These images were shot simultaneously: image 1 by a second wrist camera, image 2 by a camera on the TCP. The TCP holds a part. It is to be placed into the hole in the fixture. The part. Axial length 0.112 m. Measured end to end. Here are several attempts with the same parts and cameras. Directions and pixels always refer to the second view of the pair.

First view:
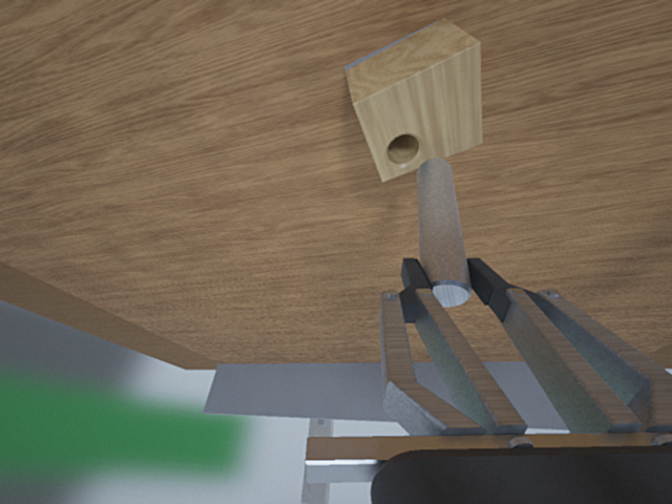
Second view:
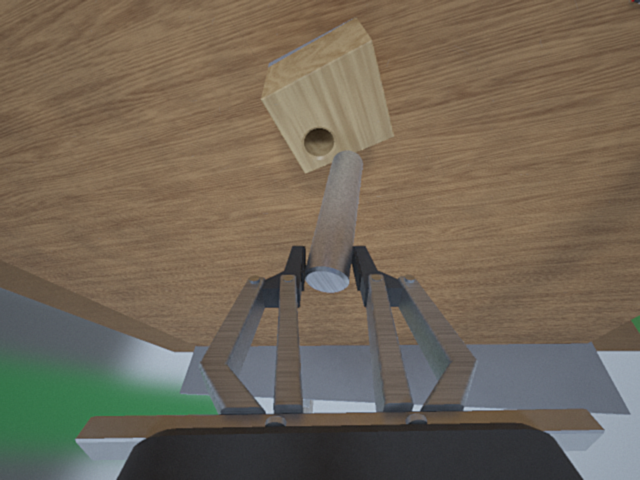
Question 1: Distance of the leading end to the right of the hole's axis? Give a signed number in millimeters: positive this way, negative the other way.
20.1
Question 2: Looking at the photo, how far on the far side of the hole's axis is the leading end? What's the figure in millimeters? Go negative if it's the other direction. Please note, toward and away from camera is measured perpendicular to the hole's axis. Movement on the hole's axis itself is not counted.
13.1
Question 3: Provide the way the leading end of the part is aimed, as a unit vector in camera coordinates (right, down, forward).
[0.17, -0.76, 0.63]
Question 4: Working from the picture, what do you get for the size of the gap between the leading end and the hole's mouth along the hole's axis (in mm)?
13.9 mm

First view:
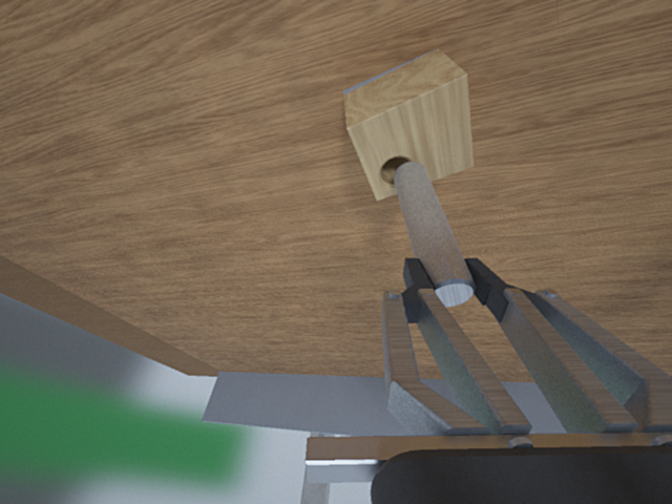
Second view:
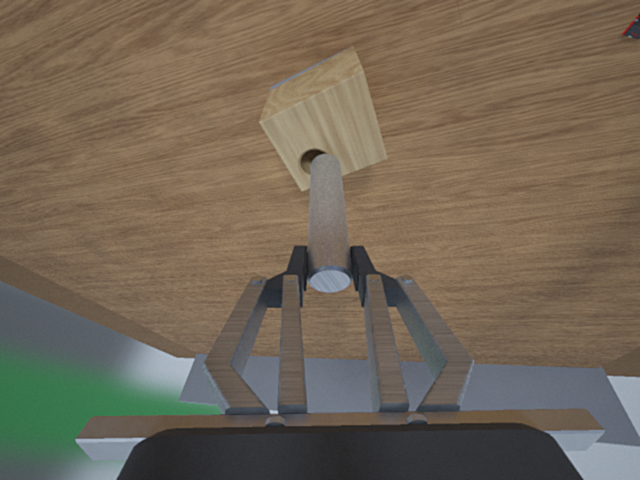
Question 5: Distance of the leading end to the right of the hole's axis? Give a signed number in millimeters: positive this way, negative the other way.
8.8
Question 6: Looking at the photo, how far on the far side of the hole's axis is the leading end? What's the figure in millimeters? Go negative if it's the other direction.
-1.0
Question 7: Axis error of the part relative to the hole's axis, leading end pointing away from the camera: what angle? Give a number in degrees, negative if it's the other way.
0
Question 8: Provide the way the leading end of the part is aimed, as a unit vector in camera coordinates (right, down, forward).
[-0.01, -0.74, 0.67]
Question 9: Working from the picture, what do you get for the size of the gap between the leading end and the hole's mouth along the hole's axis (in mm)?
5.5 mm

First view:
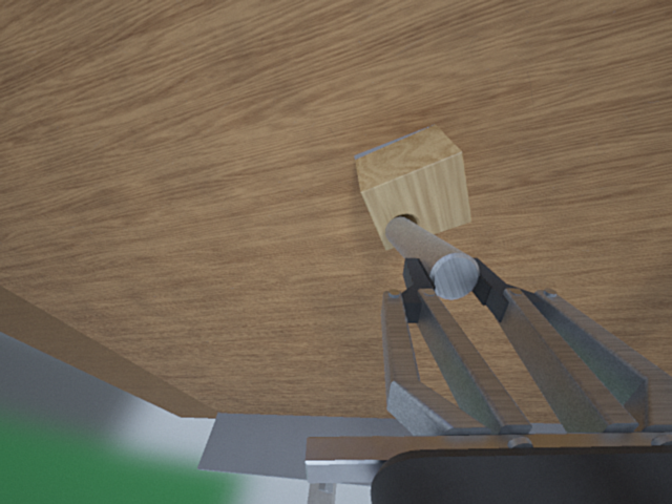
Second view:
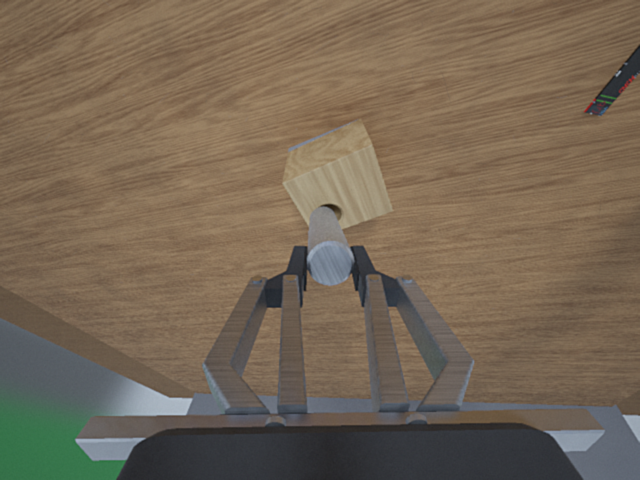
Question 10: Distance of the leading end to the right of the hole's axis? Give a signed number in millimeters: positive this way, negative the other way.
-5.9
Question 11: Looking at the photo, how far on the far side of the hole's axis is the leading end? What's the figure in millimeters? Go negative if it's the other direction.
-1.0
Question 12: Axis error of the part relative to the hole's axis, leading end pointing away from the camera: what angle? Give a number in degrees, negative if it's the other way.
24
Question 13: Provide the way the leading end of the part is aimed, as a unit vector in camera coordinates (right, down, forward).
[-0.03, -0.29, 0.96]
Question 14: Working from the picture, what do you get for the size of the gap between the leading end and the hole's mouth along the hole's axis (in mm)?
6.4 mm

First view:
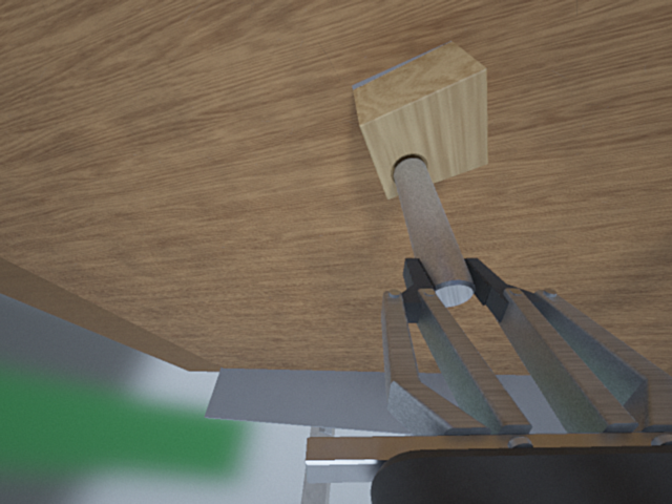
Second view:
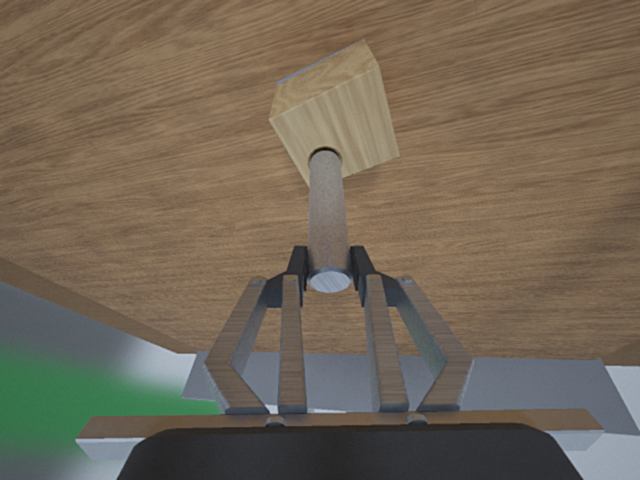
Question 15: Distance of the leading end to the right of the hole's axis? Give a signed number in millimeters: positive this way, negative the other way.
0.0
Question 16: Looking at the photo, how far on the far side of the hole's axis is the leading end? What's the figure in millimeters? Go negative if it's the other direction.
0.0
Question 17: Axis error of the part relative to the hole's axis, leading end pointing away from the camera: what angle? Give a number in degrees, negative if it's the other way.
-1
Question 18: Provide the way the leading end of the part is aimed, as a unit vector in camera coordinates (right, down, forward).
[-0.01, -0.76, 0.64]
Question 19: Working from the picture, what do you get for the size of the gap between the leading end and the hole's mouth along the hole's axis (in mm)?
1.5 mm

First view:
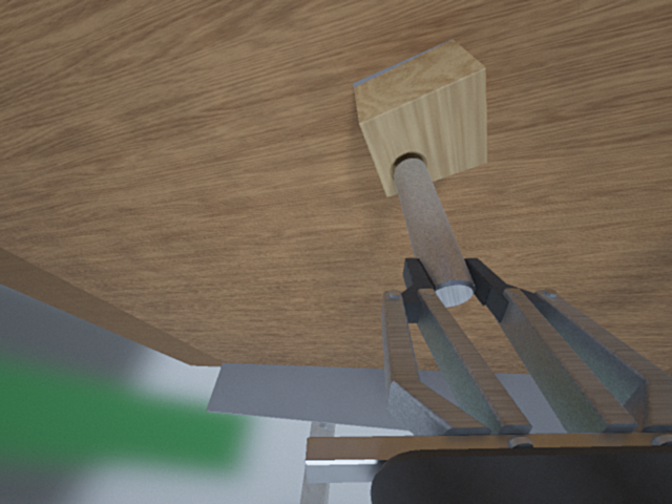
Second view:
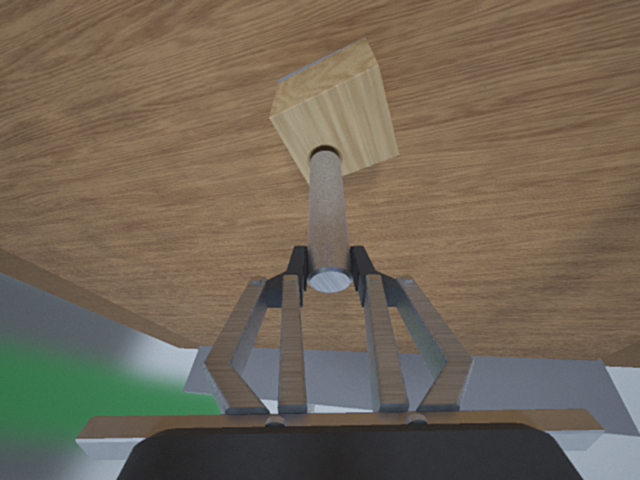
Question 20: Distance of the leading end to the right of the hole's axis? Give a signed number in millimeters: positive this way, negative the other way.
0.0
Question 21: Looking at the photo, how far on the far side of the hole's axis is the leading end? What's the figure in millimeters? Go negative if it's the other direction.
0.0
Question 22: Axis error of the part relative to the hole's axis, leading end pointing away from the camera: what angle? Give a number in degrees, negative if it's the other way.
0
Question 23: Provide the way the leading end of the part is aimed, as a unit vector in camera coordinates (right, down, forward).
[-0.01, -0.76, 0.64]
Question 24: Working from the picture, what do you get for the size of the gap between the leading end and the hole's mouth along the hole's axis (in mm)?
4.2 mm
